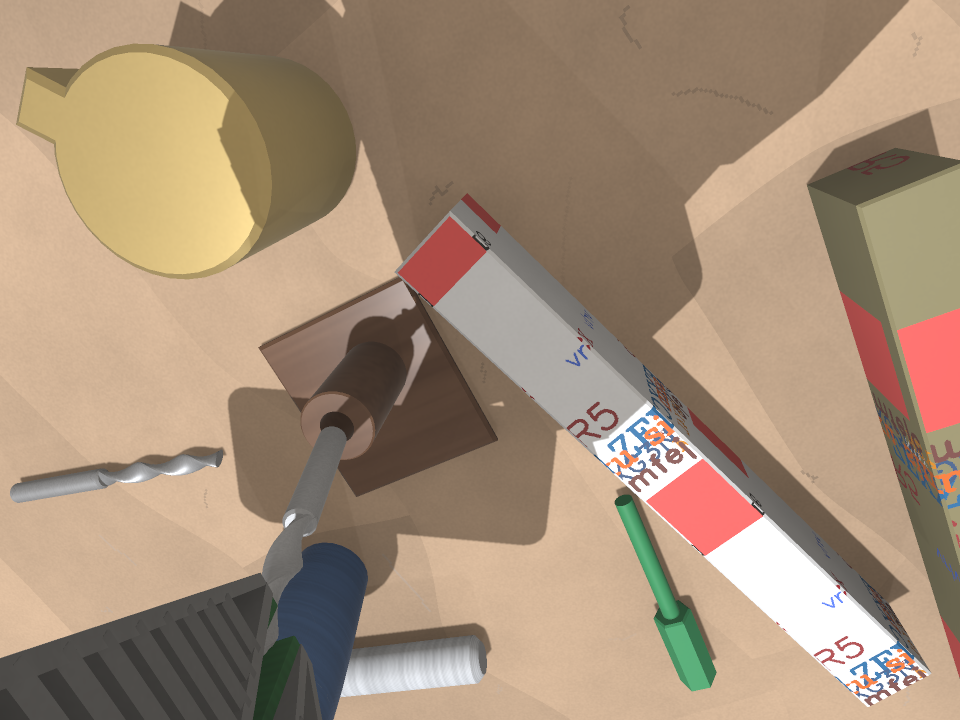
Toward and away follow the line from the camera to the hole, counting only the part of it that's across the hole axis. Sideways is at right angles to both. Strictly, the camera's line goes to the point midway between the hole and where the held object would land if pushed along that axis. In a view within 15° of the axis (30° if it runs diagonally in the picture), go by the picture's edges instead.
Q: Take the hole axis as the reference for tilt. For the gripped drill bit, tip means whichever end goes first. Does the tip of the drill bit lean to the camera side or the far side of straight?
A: It leans to the far side, by 5°.
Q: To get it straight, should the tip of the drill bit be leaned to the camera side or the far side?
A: Lean it 5° to the camera side.
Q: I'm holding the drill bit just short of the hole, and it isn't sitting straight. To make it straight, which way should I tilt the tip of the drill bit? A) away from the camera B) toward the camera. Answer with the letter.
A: B
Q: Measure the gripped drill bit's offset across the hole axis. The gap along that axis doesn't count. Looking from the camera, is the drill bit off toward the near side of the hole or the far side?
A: Far side
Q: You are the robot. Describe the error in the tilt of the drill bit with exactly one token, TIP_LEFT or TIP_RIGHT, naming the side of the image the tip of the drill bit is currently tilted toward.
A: TIP_LEFT
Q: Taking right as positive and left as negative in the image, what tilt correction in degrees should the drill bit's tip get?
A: 6°
